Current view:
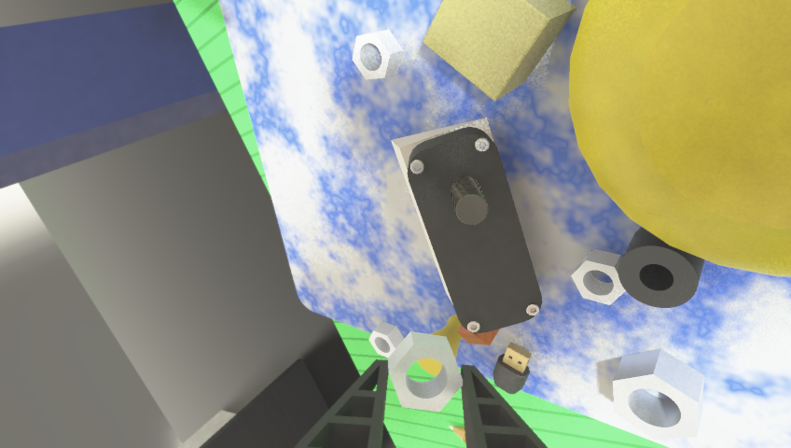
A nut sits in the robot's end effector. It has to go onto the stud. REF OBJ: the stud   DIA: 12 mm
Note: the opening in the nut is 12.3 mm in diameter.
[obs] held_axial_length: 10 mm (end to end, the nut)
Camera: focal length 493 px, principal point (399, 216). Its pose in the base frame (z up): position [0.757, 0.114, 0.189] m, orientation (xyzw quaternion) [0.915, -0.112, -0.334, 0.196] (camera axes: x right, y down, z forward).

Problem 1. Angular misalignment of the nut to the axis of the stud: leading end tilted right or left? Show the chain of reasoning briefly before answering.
Leading end at (422, 363)
10 mm back along its center line: (426, 378)
If it were straight, that would be at (422, 383)
The difference has a component of 4.7 px right
At about 3.46 px/mm, that's 4.7 / 3.46 = 1.4 mm
Its rear end leans asin(1.4 / 10) = 8° that way, so its leading end points left
Final answer: left

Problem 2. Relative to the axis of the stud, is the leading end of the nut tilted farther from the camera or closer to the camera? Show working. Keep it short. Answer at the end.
If it were straight, the nut would be seen about 35° from end-on
It's seen about 25° from end-on
Its rear end leans 35 - 25 = 10° closer to the camera, so its leading end points farther from the camera
Final answer: farther

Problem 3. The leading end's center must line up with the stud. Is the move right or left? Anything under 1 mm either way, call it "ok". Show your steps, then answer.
Leading end at (422, 363), stud at (471, 210)
Gap along the axis ≈ 38.6 mm
Pushed straight on, it lands at (422, 302)
Its miss has a component of 60.6 px left
Scale that way ≈ 2.71 px/mm
Offset = 60.6 / 2.71 = 22.4 mm
Final answer: right

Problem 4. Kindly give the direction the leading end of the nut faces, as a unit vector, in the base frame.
[-0.69, -0.13, -0.71]

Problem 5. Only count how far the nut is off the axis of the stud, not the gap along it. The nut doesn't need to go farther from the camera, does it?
No, it doesn't.

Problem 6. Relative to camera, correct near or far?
Near
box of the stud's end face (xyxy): [455, 194, 488, 225]
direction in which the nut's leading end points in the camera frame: [-0.07, -0.14, 0.99]
